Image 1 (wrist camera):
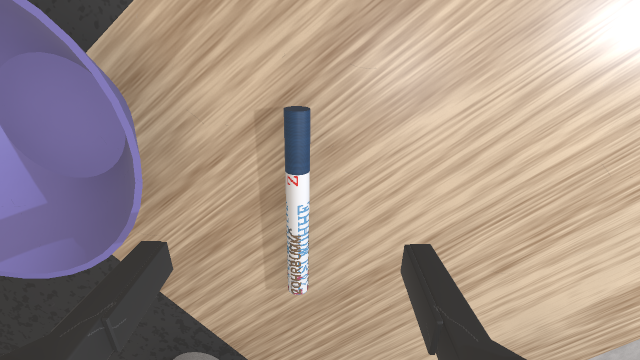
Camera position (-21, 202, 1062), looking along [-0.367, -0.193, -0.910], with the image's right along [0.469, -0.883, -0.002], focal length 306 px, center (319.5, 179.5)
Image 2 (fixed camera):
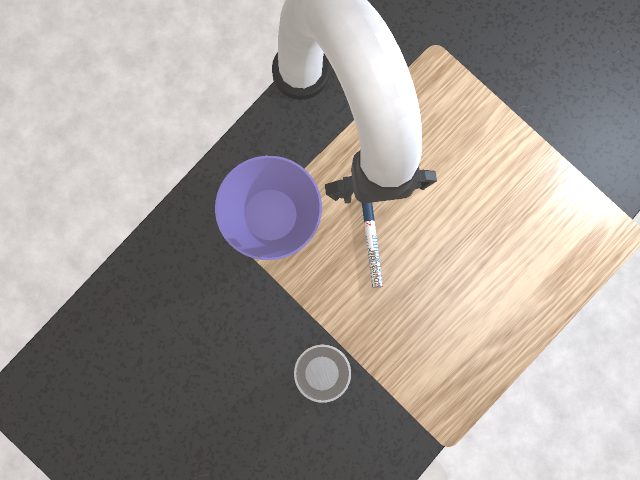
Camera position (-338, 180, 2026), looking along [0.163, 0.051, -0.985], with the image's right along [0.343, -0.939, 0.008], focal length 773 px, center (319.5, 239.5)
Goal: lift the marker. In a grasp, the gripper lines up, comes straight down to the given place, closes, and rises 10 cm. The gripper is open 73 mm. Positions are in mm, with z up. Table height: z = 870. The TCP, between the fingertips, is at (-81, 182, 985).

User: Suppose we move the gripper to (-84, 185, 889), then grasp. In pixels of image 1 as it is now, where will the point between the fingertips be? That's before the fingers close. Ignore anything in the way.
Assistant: (295, 156)

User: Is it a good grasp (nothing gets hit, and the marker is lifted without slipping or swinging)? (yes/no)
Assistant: no

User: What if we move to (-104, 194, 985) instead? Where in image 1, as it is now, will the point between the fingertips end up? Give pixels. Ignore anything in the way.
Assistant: (227, 291)

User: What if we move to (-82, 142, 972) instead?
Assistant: (383, 276)

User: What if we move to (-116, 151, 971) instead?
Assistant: (322, 324)

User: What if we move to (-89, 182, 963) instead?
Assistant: (283, 235)

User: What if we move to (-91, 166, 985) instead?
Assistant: (317, 296)

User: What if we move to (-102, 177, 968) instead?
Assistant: (279, 272)

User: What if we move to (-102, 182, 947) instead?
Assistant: (275, 235)
